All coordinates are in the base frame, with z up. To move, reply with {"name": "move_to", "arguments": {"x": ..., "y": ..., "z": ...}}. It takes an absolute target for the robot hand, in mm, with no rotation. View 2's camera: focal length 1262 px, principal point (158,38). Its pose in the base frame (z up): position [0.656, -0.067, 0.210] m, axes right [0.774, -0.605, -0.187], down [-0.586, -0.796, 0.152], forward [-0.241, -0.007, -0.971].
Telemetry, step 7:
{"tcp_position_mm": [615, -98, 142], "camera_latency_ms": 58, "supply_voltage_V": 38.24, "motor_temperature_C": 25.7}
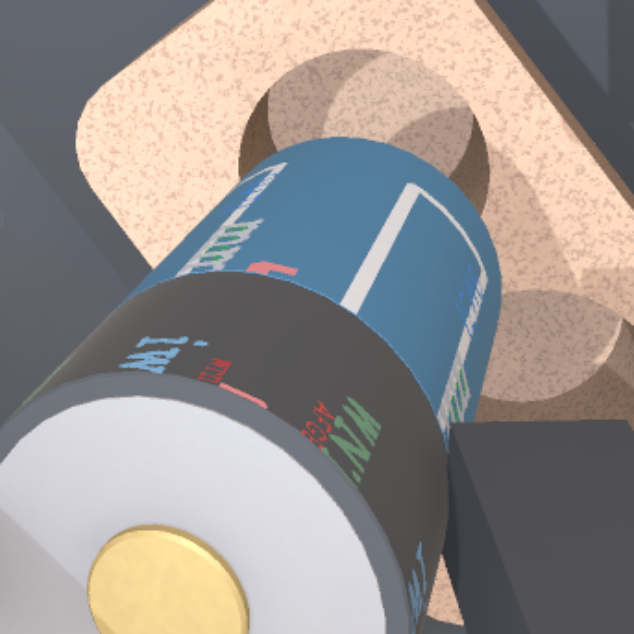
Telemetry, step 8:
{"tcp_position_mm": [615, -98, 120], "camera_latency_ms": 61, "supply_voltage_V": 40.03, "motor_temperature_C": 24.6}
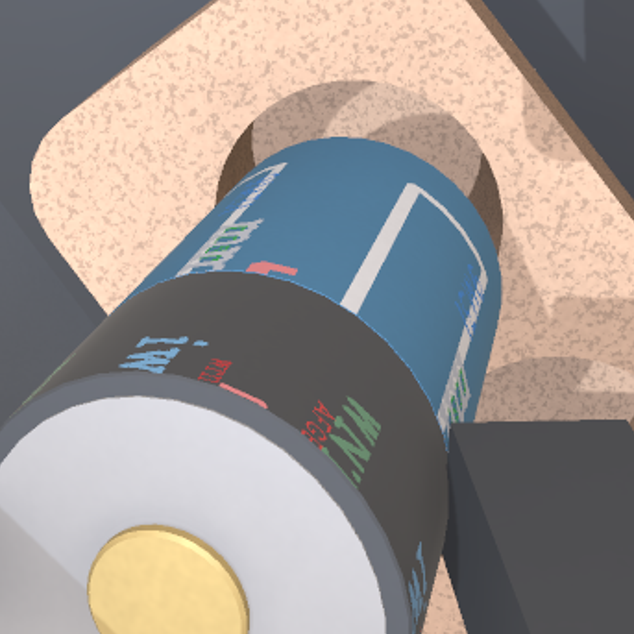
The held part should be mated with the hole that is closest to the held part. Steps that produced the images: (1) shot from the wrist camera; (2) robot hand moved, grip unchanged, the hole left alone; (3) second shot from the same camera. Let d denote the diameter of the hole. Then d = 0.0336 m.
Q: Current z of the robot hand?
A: 120 mm
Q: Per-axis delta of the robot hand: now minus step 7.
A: [0, 0, -22]
